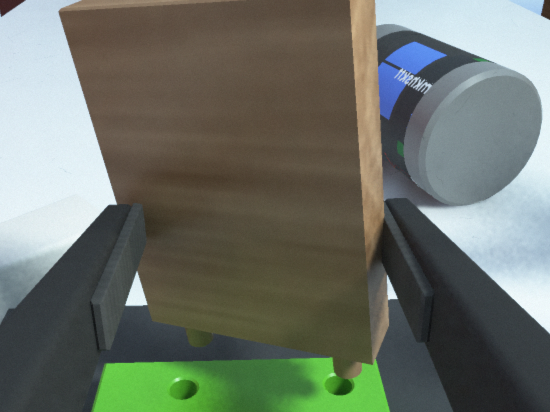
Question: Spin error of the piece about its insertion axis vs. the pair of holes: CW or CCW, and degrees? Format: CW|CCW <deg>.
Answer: CW 26
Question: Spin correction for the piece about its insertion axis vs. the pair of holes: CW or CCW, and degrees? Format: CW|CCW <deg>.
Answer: CCW 26
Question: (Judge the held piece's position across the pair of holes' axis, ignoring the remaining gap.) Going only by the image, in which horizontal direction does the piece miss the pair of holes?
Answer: Rightward
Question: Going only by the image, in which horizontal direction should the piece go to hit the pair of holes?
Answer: Leftward
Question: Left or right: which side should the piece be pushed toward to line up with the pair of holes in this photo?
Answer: left
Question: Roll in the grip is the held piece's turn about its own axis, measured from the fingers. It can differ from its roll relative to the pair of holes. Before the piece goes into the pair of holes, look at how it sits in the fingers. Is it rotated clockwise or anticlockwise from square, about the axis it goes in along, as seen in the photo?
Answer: It's rotated clockwise from square.
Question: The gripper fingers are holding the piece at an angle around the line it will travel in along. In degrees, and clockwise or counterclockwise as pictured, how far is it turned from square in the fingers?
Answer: 26 degrees, clockwise
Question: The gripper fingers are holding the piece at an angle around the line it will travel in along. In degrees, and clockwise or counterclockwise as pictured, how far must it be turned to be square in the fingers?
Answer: 26 degrees, counterclockwise
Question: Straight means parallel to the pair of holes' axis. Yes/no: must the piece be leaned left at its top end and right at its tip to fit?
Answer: no
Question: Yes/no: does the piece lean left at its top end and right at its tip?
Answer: yes
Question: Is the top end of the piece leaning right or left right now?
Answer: Left
